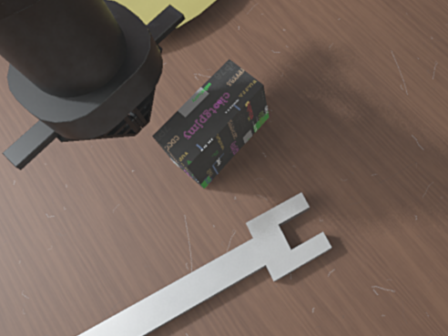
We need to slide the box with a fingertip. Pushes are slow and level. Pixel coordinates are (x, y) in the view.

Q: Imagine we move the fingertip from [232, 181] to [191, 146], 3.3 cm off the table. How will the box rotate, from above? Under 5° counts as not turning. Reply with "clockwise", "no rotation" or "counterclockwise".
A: clockwise
